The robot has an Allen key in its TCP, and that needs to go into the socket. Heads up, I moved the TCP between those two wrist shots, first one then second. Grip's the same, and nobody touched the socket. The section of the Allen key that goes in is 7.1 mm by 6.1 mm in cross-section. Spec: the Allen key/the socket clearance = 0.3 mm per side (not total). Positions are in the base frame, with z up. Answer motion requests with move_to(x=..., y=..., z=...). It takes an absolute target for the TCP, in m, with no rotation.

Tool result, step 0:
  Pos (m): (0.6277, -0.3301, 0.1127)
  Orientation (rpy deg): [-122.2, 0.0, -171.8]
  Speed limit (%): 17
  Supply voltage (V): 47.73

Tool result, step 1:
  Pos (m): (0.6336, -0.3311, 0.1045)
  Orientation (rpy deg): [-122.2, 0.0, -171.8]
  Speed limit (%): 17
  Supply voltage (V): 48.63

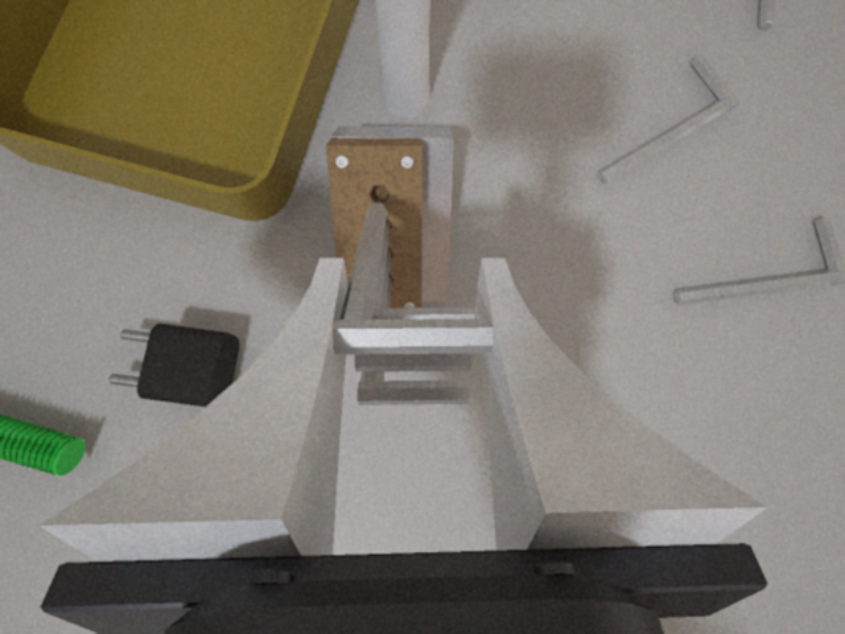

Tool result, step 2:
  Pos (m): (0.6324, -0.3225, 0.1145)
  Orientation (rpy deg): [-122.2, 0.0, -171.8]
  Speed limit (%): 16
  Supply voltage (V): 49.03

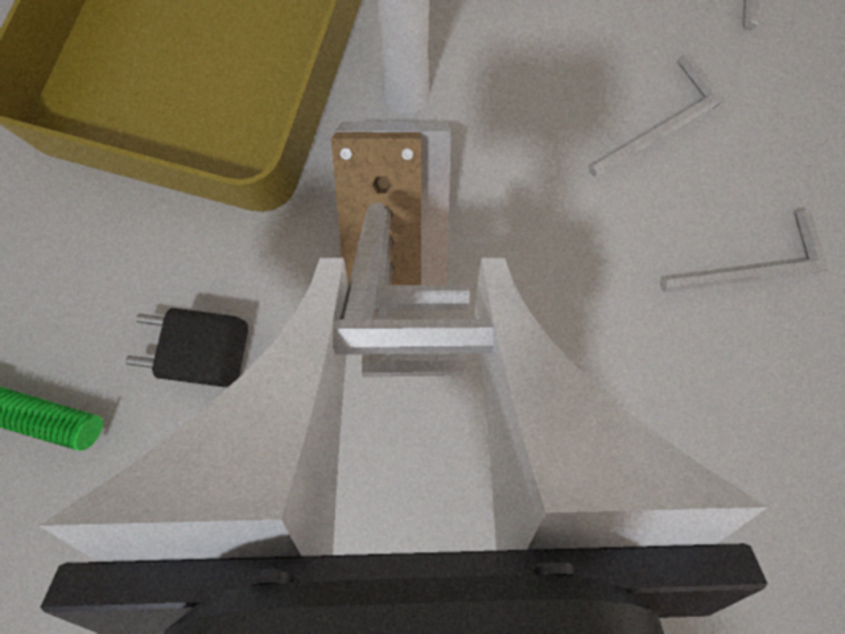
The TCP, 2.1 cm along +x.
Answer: move_to(x=0.6534, y=-0.3225, z=0.1145)

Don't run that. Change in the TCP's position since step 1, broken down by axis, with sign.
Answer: (-0.0012, 0.0086, 0.0100)
